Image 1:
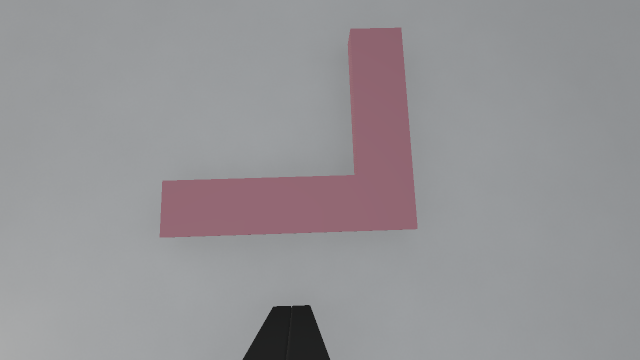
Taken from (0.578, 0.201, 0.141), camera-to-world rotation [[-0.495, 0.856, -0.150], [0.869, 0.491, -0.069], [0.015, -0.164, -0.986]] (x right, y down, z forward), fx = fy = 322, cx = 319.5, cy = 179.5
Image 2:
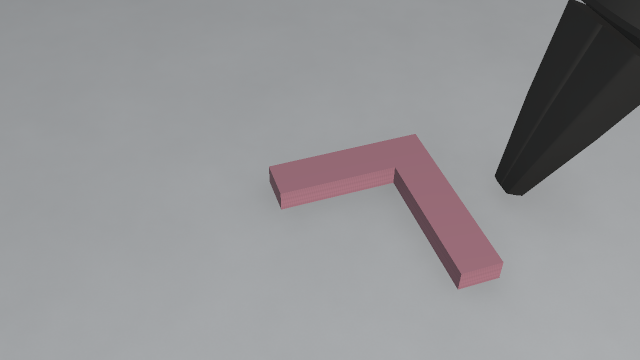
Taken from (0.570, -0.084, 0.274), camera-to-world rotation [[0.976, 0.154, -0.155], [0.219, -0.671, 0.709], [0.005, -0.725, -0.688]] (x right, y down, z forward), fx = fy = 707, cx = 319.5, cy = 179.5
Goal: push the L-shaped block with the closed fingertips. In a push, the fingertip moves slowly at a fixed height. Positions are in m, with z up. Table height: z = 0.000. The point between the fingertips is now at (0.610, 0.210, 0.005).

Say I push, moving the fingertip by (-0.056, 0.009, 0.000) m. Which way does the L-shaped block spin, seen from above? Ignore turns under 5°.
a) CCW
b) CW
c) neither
a
